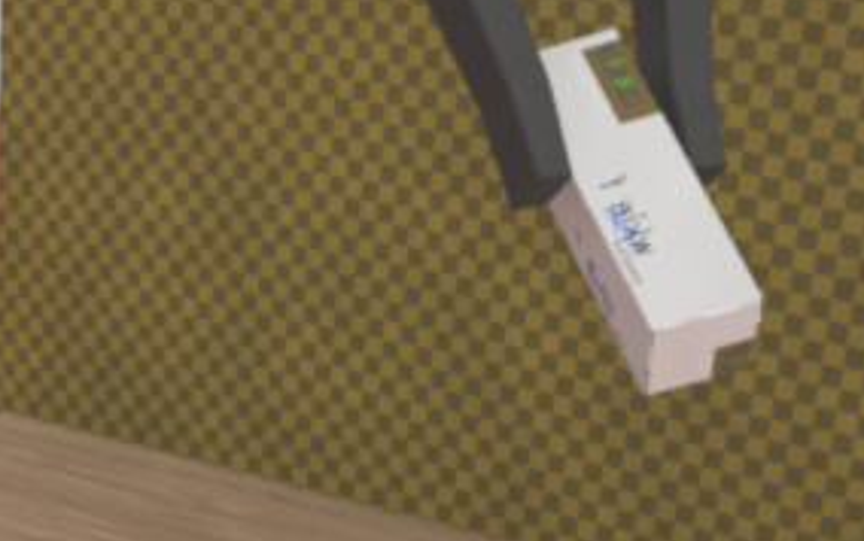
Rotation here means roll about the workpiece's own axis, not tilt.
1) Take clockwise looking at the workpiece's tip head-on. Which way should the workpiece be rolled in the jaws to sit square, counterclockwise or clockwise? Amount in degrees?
Clockwise, 18°
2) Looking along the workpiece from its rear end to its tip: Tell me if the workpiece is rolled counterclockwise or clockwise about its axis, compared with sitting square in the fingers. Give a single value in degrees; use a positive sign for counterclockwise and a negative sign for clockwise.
-18
